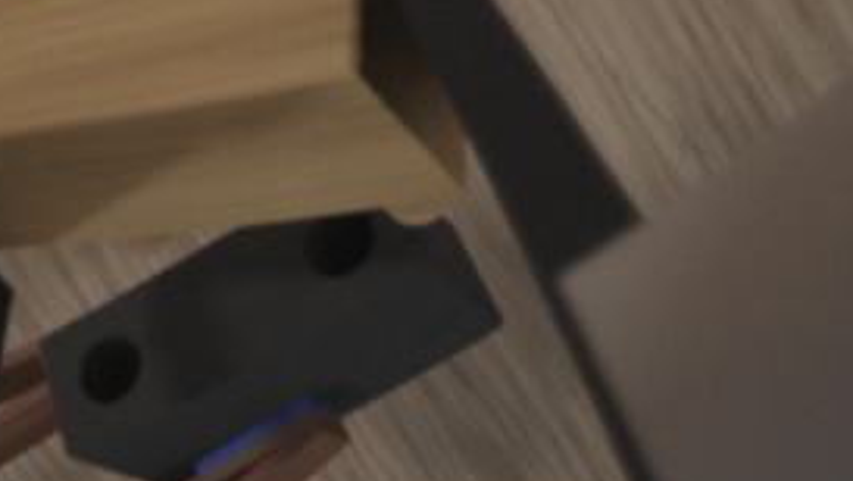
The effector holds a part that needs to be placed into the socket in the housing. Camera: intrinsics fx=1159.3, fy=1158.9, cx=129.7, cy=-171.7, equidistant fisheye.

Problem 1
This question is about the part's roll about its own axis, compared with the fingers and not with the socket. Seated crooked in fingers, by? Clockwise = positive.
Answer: +26°

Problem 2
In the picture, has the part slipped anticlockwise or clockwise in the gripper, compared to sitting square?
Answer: clockwise

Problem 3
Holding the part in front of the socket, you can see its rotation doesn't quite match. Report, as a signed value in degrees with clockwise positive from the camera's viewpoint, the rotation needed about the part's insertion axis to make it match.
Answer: -26 degrees

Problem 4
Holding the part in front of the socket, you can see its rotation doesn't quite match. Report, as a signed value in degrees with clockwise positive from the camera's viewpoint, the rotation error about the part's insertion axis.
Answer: +26 degrees

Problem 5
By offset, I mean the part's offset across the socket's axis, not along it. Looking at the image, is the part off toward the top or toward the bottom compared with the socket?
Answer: It's off toward the top of the image.

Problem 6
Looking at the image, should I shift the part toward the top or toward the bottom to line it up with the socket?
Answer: Shift it toward the bottom of the image.

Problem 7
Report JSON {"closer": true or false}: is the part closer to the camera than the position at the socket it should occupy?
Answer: {"closer": true}

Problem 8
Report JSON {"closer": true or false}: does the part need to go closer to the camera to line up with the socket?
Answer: {"closer": false}

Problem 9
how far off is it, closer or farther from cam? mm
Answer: closer, 6.6 mm
